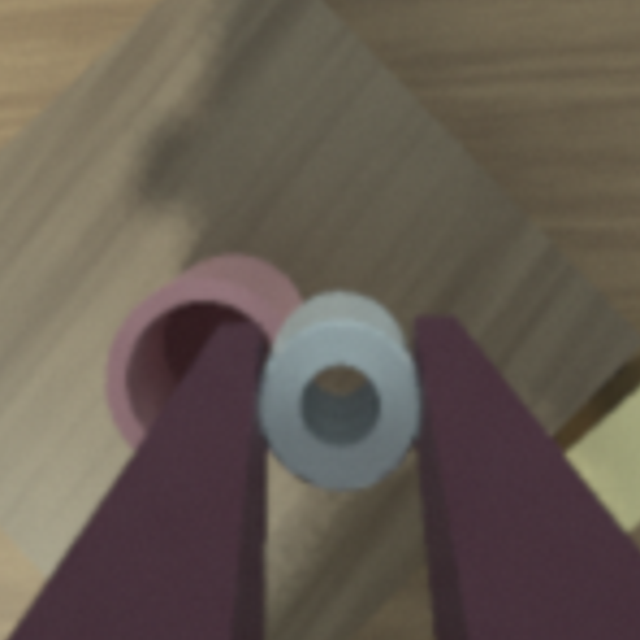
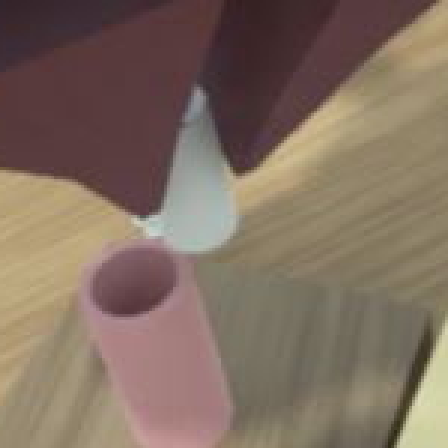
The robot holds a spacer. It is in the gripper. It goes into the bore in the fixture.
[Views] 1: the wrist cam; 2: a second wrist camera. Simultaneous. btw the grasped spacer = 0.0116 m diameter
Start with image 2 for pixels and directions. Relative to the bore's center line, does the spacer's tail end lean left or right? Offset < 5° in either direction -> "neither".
neither

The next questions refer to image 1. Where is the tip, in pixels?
(340, 360)

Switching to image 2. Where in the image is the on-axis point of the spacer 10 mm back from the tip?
(185, 174)

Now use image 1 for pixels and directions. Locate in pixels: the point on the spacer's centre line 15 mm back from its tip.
(340, 388)

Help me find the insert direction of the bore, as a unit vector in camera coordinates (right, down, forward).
[-0.01, 0.10, 1.00]

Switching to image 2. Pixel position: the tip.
(199, 224)

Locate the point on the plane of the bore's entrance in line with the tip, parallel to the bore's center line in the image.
(203, 239)

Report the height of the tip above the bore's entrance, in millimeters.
3.3

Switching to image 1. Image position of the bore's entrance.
(202, 378)

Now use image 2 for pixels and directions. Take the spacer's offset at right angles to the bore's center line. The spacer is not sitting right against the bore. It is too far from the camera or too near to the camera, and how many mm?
Too far from the camera, by 3.5 mm.

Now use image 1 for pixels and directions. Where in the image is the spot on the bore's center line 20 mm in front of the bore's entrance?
(175, 421)

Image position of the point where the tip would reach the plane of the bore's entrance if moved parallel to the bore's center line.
(339, 355)

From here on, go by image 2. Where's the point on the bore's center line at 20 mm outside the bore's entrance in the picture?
(97, 180)

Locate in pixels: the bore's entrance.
(133, 280)

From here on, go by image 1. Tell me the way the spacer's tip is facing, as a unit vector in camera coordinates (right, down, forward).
[-0.01, 0.10, 0.99]
